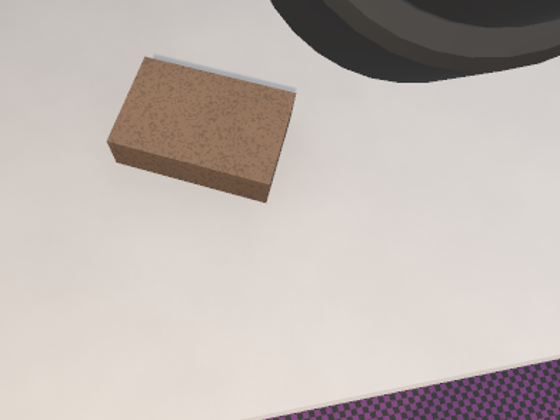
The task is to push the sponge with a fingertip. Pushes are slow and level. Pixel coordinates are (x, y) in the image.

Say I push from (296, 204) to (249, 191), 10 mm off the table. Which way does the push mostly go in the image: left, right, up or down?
left

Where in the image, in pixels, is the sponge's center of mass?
(204, 128)

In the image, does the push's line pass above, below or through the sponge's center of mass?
Below it

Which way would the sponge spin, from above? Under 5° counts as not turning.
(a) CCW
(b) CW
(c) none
b
